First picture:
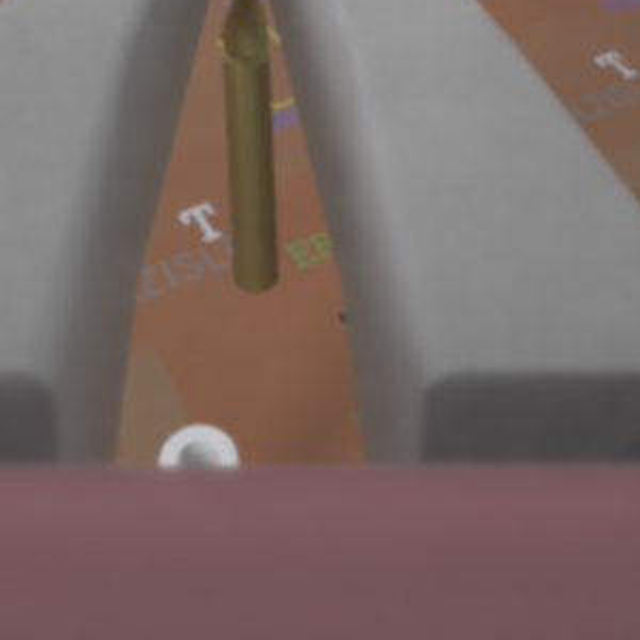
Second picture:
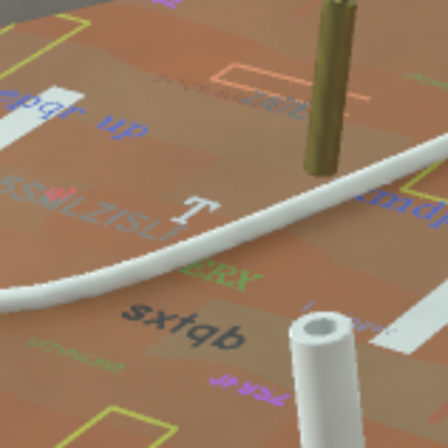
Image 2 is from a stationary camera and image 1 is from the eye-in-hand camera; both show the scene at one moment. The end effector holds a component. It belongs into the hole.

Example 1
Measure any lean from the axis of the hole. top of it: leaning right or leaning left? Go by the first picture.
left
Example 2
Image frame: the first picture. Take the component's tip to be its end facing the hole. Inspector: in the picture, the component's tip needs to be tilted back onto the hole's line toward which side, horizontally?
Left
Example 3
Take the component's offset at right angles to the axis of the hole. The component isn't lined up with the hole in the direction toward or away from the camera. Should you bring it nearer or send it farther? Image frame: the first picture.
Farther
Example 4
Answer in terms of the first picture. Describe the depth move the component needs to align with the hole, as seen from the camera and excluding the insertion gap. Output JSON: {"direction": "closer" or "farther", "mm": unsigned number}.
{"direction": "farther", "mm": 1}
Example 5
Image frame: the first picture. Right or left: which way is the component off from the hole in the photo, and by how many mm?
Right, 9 mm
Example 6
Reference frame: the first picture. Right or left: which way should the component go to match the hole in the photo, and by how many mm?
Left, 9 mm
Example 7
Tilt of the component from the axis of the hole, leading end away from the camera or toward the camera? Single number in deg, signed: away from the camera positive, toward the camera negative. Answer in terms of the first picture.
-13.8
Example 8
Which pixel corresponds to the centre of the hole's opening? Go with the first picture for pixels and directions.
(199, 460)
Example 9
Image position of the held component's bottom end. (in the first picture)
(256, 282)
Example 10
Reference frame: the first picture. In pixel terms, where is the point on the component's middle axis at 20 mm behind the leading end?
(250, 160)
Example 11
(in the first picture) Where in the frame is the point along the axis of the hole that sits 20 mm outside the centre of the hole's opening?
(197, 376)
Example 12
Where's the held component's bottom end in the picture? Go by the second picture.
(320, 172)
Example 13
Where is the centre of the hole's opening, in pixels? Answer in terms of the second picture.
(321, 327)
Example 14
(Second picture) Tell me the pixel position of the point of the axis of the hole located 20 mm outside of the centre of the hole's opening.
(312, 244)
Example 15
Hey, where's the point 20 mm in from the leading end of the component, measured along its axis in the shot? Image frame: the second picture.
(330, 79)
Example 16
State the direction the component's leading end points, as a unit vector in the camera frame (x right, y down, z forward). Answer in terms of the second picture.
[-0.14, 0.93, 0.33]
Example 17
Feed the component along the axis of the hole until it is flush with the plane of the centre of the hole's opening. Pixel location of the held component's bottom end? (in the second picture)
(337, 347)
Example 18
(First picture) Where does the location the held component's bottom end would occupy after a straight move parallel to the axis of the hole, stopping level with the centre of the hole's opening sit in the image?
(254, 465)
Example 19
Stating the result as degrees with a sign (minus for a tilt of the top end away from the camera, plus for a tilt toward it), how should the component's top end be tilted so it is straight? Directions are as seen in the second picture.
+8.0°
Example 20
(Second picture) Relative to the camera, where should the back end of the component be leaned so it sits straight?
Toward the camera
